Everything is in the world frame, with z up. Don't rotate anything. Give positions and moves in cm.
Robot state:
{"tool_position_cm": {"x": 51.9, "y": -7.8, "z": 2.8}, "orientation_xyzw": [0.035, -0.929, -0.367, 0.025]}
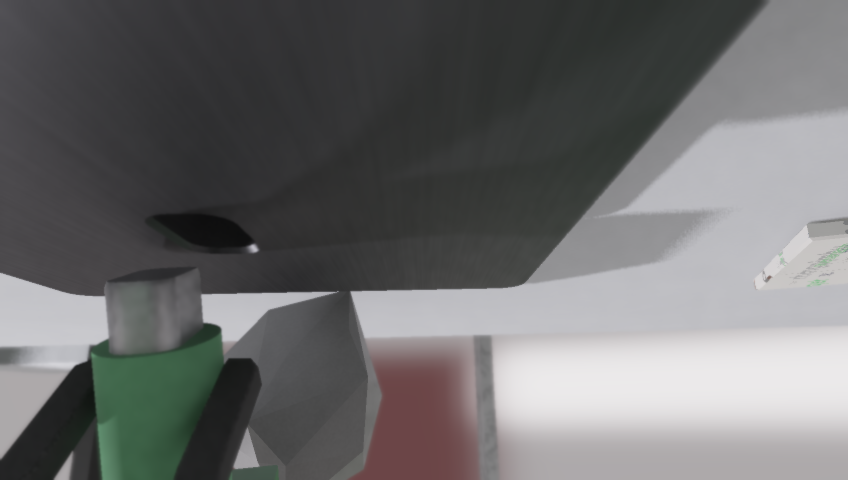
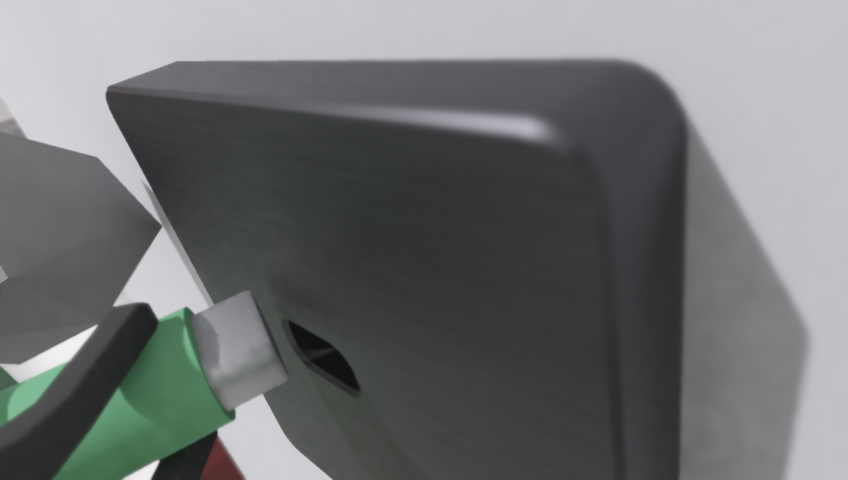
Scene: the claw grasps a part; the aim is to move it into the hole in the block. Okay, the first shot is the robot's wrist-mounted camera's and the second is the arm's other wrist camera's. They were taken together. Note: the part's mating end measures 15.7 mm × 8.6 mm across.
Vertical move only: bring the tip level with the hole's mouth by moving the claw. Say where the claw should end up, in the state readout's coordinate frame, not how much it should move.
{"x": 51.9, "y": -7.8, "z": 2.4}

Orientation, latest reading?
[0.035, -0.929, -0.367, 0.025]
